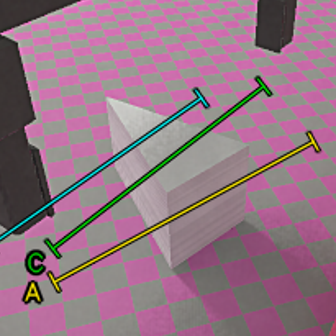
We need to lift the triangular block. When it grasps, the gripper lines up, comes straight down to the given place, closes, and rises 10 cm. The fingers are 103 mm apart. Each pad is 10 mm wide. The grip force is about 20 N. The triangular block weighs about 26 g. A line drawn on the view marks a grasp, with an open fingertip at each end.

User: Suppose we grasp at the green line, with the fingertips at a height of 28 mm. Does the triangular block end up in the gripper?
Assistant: Yes.
